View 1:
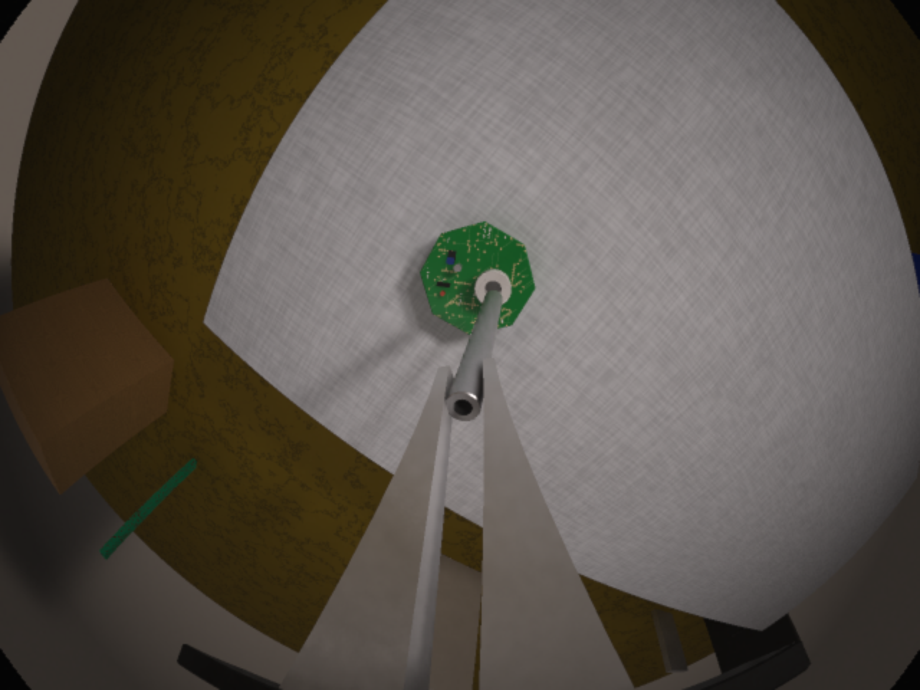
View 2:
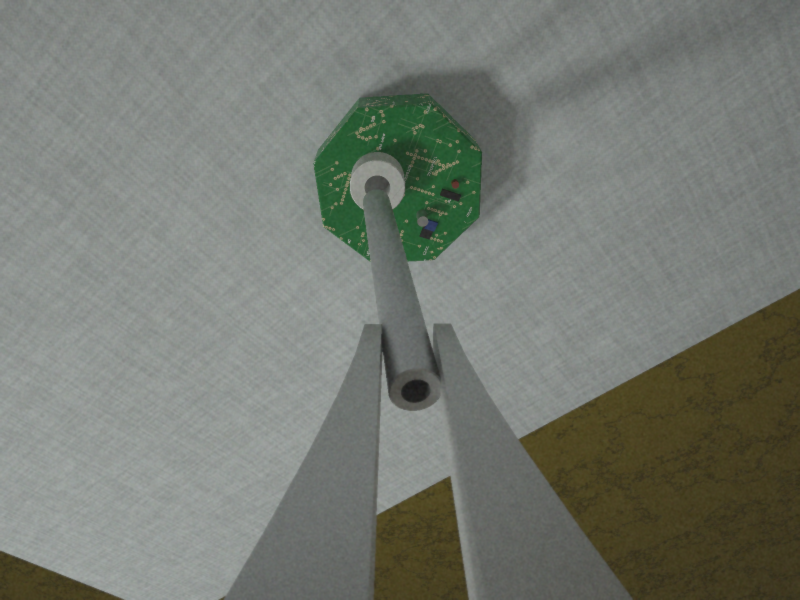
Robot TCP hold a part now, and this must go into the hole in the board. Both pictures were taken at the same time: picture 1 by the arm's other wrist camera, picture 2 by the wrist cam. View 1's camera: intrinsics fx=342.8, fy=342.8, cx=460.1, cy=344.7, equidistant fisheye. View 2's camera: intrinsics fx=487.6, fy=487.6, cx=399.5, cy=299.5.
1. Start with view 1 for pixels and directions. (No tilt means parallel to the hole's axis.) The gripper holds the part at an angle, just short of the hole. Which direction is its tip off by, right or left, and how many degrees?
Right, 4 degrees
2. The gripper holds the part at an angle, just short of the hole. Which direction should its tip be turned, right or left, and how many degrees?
Left, 4 degrees
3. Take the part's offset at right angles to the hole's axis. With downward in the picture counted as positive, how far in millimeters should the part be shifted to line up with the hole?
-2.1 mm
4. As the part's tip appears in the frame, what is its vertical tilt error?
Tip tilted up
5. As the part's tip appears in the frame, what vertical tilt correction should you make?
Tip tilted down
